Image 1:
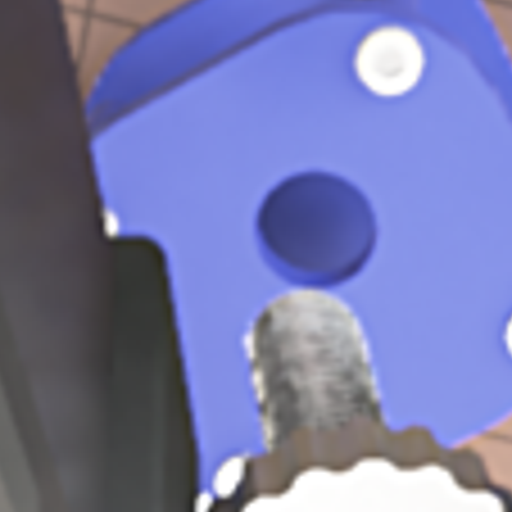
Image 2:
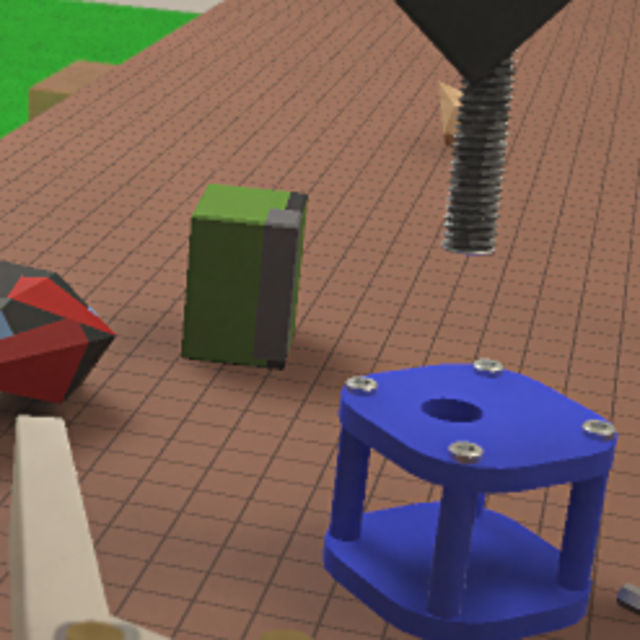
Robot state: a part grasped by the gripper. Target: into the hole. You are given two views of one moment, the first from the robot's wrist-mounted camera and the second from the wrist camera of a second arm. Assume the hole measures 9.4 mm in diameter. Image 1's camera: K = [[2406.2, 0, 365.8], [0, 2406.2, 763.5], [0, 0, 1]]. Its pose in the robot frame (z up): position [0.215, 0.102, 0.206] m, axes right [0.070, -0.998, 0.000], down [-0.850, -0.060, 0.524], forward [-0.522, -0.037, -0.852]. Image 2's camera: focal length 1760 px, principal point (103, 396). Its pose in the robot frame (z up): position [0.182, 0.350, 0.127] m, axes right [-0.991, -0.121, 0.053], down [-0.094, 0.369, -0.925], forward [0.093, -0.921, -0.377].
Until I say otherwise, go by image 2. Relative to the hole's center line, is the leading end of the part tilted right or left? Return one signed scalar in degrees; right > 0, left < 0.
1
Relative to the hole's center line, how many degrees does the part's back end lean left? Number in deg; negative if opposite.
1
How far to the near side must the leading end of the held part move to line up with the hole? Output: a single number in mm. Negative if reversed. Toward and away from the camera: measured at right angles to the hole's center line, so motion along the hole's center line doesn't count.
-0.5
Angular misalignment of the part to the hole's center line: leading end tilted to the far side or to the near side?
near side
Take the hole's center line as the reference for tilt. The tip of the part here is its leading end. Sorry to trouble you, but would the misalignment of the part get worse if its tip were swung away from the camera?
No
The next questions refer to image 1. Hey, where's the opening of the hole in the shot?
(315, 231)
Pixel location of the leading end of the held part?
(304, 343)
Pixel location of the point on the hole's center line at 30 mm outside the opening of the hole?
(307, 384)
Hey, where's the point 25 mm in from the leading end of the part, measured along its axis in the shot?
(341, 501)
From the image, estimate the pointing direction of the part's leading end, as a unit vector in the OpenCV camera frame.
[-0.11, -0.52, 0.85]
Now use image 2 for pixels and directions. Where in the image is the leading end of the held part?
(468, 250)
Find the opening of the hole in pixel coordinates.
(452, 410)
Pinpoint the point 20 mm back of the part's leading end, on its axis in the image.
(483, 110)
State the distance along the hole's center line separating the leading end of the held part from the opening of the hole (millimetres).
25.1 mm
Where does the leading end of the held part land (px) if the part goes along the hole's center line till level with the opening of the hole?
(446, 410)
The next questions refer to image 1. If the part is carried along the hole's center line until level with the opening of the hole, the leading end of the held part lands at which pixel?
(311, 219)
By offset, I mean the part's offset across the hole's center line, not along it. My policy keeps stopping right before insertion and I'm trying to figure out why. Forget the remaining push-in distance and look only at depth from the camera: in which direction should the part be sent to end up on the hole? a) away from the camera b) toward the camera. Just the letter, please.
a
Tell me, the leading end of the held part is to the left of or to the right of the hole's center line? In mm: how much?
left, 0.4 mm
